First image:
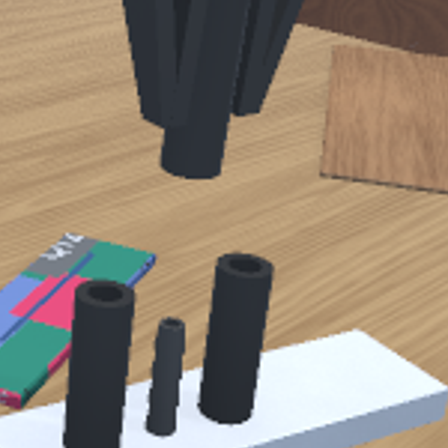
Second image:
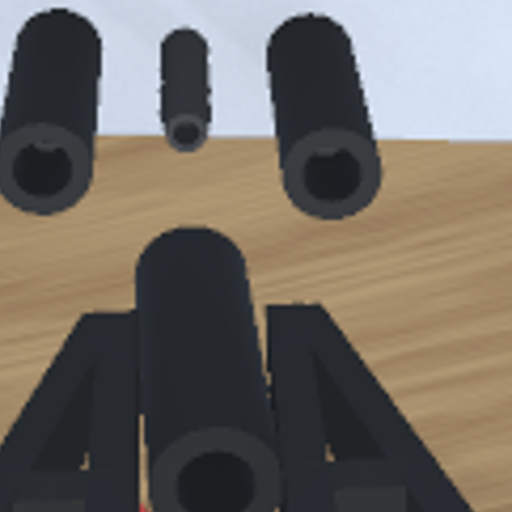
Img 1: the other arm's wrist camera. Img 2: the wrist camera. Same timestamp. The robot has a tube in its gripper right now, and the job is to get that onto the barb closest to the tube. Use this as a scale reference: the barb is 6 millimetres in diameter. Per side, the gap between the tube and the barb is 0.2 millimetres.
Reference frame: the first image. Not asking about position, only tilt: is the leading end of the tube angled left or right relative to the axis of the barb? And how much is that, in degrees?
Left, 2°
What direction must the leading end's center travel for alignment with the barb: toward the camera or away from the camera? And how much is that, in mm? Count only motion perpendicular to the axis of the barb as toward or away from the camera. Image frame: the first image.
Toward, 0.1 mm
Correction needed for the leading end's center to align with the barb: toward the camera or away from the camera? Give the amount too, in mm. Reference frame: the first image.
Toward, 0.1 mm
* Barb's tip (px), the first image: (172, 323)
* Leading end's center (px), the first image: (189, 169)
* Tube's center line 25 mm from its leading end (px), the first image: (212, 27)
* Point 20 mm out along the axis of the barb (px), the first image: (184, 222)
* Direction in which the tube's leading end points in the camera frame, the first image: [-0.10, 0.92, 0.37]
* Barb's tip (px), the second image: (186, 133)
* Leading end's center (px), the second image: (190, 274)
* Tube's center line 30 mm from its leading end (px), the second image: (214, 474)
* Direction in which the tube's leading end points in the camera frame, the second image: [-0.06, -0.27, 0.96]
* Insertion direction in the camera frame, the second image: [-0.01, -0.27, 0.96]
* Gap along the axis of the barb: 30.0 mm
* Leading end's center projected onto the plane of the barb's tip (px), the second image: (186, 132)
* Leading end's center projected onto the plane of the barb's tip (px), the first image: (171, 322)
